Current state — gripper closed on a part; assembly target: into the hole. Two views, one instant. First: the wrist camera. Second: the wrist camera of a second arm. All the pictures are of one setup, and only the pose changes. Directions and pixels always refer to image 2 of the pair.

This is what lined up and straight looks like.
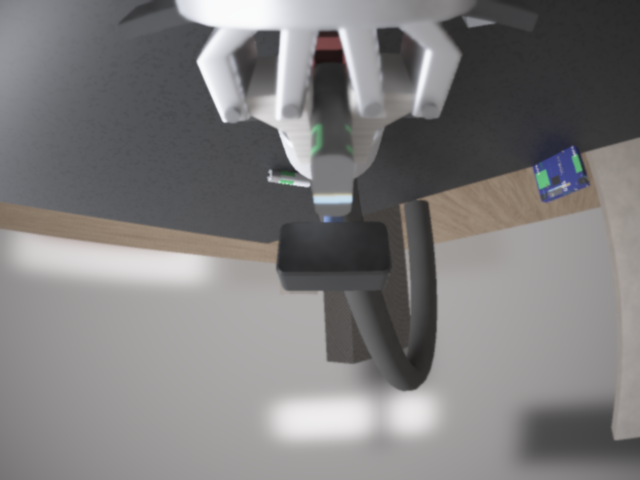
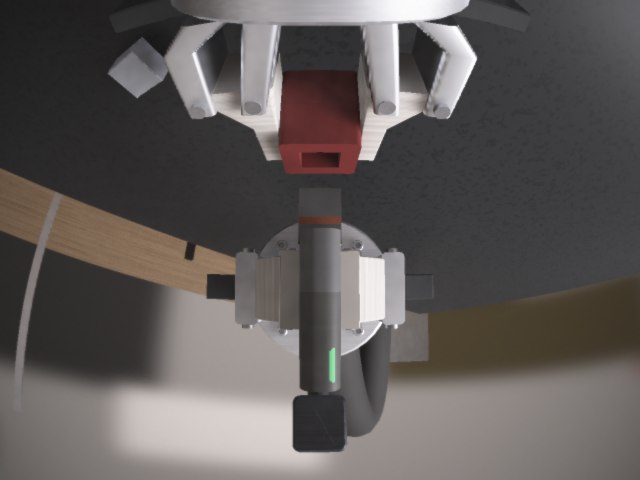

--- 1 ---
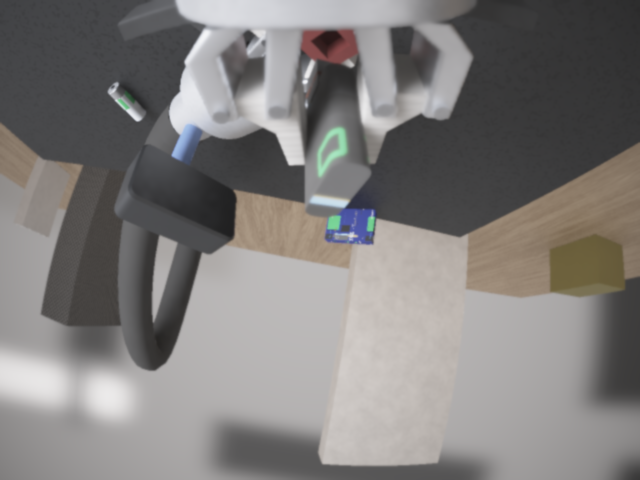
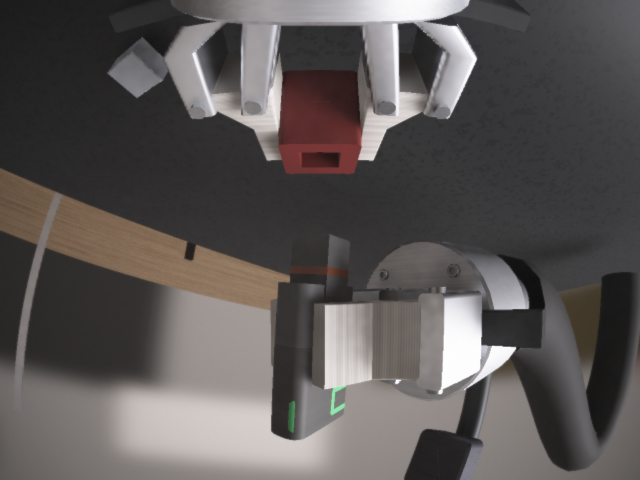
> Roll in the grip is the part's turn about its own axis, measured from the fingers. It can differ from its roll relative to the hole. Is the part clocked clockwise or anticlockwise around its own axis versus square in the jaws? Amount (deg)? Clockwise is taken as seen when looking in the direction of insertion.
clockwise, 22°
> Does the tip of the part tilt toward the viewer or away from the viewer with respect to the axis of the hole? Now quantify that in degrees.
0°
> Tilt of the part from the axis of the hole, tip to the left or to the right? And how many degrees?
right, 4°
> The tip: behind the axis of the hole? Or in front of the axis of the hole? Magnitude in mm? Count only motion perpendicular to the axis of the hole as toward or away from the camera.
in front, 2 mm
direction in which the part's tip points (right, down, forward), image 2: [0.06, -0.99, 0.15]
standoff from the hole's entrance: 25 mm

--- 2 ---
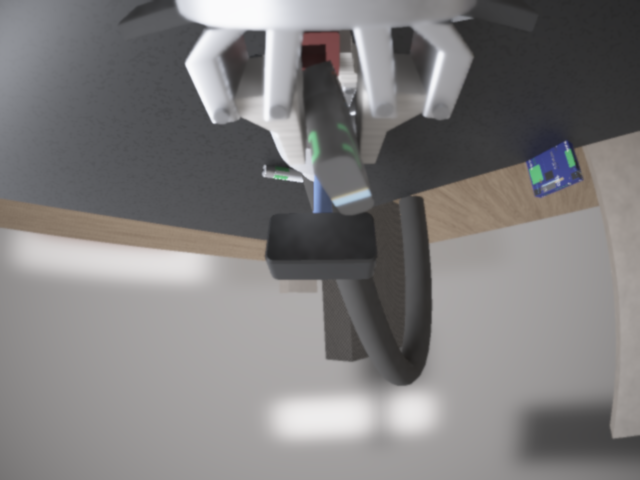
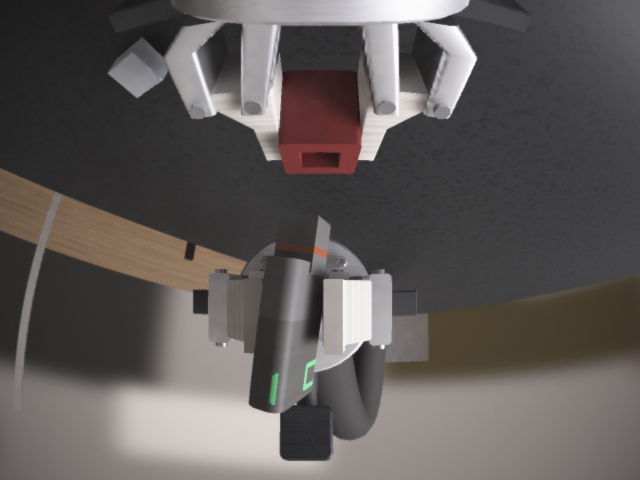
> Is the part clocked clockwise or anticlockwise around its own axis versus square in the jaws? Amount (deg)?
anticlockwise, 18°
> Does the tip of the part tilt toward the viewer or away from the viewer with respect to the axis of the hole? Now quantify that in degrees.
0°
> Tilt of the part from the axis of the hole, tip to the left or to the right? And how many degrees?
right, 8°
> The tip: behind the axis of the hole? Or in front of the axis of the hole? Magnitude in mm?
behind, 2 mm
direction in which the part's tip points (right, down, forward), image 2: [0.13, -0.98, 0.15]
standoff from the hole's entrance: 18 mm

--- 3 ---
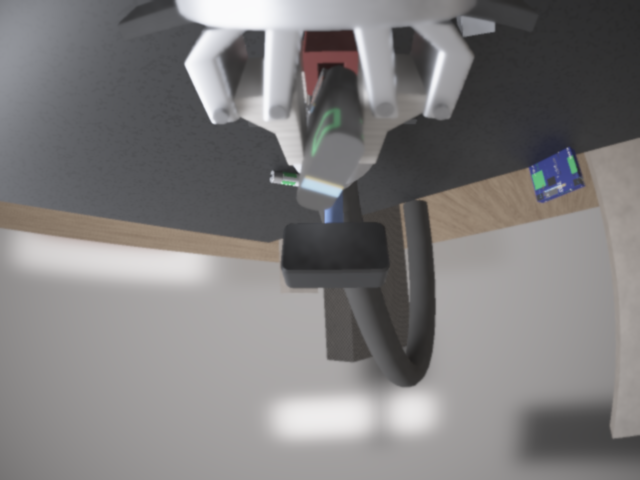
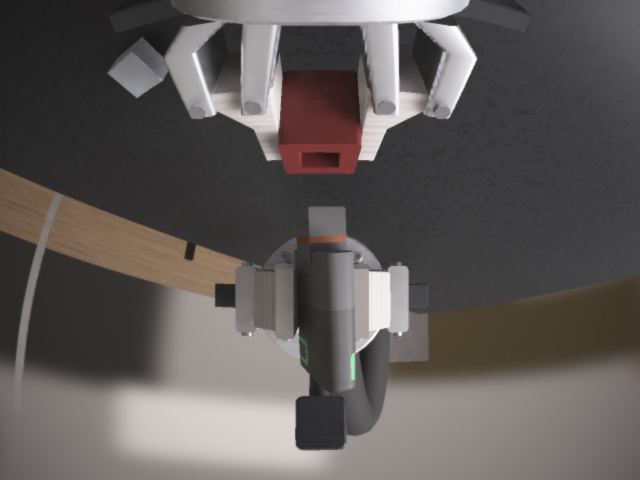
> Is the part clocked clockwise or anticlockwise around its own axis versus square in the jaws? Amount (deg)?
clockwise, 22°
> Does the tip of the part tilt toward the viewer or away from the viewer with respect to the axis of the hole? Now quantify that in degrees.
toward, 10°
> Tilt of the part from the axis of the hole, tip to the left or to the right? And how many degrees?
left, 2°
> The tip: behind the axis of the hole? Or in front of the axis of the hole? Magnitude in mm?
behind, 4 mm
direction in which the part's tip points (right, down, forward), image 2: [-0.04, -1.00, -0.02]
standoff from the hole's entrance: 14 mm

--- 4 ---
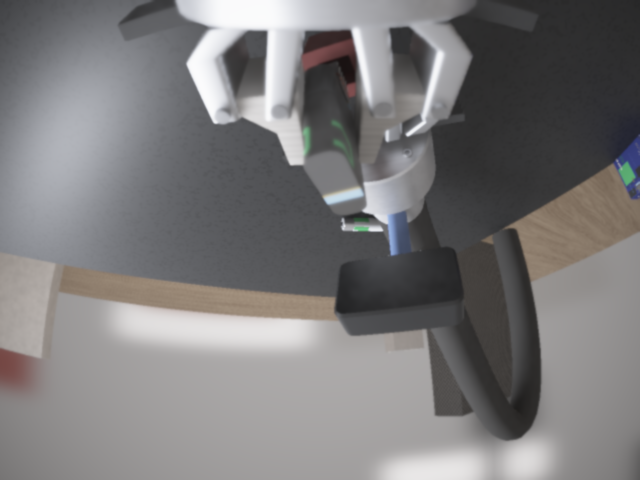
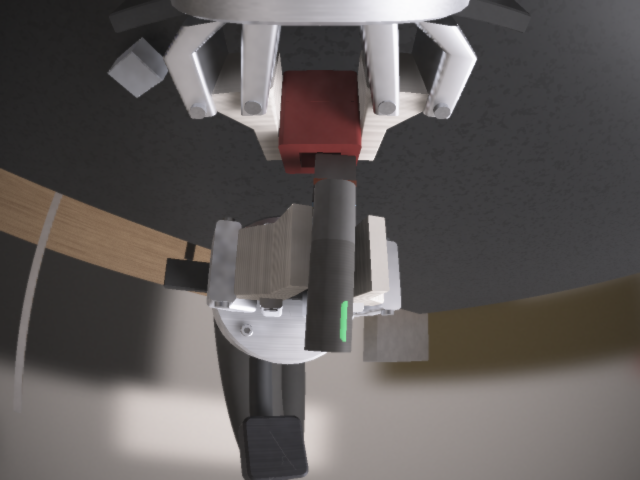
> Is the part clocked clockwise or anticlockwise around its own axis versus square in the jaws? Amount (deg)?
anticlockwise, 19°
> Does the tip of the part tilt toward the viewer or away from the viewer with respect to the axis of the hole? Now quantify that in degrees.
away, 10°
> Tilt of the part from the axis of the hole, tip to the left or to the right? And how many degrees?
right, 3°
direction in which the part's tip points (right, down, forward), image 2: [0.06, -0.95, 0.32]
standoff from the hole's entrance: 1 mm
